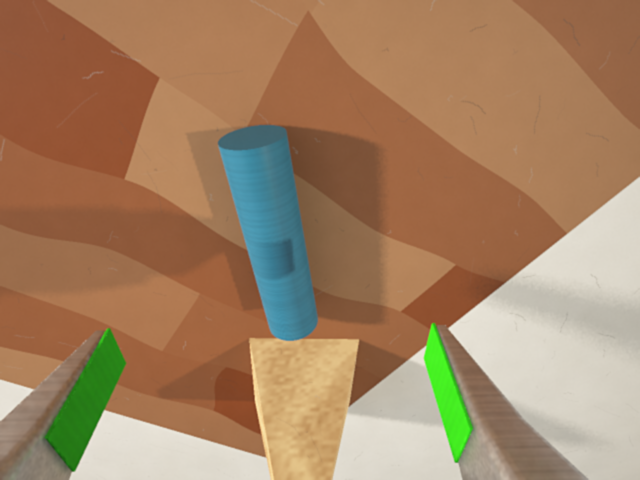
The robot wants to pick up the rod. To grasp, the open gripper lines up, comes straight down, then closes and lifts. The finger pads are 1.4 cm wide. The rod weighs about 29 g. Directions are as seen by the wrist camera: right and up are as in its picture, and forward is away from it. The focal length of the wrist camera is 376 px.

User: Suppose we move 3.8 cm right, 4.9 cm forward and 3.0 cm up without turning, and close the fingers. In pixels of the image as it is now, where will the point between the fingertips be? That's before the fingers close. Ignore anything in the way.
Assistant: (386, 230)

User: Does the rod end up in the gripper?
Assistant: No.

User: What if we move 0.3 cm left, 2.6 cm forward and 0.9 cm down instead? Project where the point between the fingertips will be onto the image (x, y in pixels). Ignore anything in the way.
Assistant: (276, 349)

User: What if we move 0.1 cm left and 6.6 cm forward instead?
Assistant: (290, 301)

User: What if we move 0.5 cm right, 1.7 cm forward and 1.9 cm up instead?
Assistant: (299, 263)

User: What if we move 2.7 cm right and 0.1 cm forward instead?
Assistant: (376, 342)

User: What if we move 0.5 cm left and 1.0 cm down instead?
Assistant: (255, 380)

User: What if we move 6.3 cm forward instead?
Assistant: (292, 302)

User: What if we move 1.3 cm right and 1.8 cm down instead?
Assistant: (324, 413)
